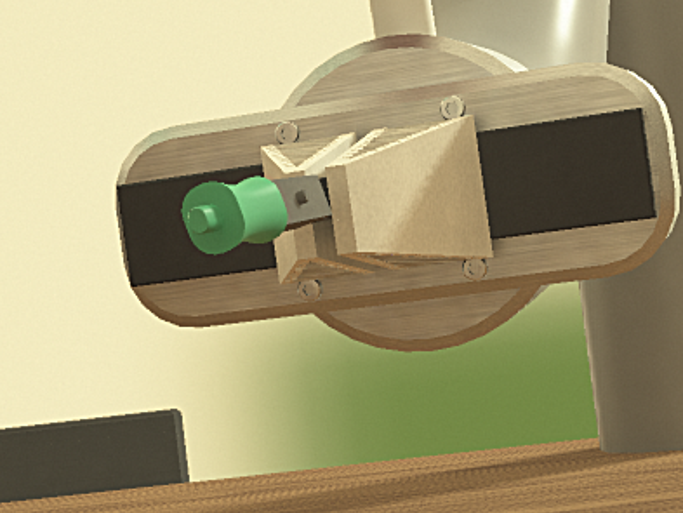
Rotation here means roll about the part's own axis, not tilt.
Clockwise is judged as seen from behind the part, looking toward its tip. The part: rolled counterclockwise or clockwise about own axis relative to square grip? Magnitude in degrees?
13.5 degrees clockwise
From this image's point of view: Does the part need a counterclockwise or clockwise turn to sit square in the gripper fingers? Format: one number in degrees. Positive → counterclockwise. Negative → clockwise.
-13.5
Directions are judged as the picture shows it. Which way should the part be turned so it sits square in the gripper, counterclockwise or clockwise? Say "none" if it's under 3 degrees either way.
clockwise
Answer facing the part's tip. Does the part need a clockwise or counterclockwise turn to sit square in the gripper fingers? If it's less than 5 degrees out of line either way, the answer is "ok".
clockwise
